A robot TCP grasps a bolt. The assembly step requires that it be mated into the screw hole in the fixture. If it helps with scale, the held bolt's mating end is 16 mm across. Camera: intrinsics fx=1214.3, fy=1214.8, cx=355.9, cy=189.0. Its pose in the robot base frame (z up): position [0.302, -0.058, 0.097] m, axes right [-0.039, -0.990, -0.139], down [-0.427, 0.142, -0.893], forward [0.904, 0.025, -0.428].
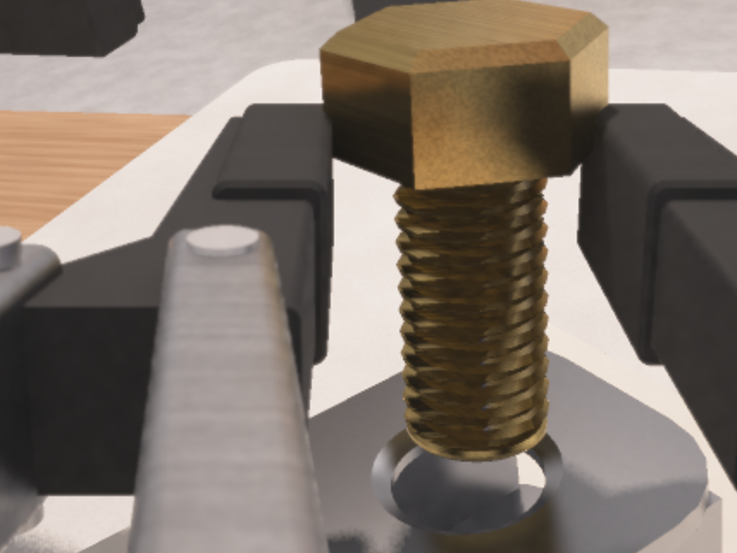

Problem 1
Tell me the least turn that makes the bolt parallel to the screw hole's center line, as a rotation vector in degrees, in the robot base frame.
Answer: [-5, -6, 0]

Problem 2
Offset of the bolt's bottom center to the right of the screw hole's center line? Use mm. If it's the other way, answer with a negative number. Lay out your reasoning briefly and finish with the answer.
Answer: Bottom at (476, 426), screw hole at (466, 468)
Gap along the axis ≈ 3.9 mm
Pushed straight in, it lands at (480, 455)
Its miss has a component of 15.4 px to the right
Scale that way ≈ 9.08 px/mm
Offset = 15.4 / 9.08 = 1.7 mm
Answer: 1.7

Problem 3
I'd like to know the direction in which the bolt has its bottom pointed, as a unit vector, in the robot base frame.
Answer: [-0.11, 0.08, -0.99]

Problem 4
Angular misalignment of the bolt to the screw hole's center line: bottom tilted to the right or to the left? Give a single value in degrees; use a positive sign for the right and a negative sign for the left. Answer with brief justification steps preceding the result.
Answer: Bottom at (476, 426)
30 mm back along its center line: (469, 166)
If it were straight, that would be at (447, 181)
The difference has a component of 23.7 px to the right
At about 10.0 px/mm, that's 23.7 / 10.0 = 2.4 mm
Its rear end leans asin(2.4 / 30) = 5° that way, so its bottom points to the left
Answer: -5

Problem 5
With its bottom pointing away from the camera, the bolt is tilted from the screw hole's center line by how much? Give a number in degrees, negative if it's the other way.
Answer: -6

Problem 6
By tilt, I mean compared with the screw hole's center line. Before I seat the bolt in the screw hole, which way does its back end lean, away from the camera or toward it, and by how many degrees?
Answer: Away from the camera, by 6 degrees.

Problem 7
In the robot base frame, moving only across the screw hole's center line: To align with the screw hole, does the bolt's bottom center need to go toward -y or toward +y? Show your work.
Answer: Move to the right ≈ -1.7 mm, along [-0.05, -1.00, 0.00]
Move further from the camera ≈ -2.0 mm, along [1.00, -0.05, 0.00]
y: -1.7 × -1.0 + -2.0 × -0.05 = 1.8 mm
Answer: +y

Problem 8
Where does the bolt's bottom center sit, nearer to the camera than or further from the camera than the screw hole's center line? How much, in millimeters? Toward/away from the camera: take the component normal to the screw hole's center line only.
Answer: further, 2.0 mm

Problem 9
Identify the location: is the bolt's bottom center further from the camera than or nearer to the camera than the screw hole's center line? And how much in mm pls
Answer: further, 2.0 mm

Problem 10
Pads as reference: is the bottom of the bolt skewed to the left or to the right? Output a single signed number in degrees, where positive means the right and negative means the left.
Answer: 3
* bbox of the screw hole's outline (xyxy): [389, 420, 544, 521]
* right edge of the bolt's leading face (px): (542, 423)
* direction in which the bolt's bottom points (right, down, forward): [0.06, 0.94, 0.33]
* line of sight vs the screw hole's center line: 51 deg
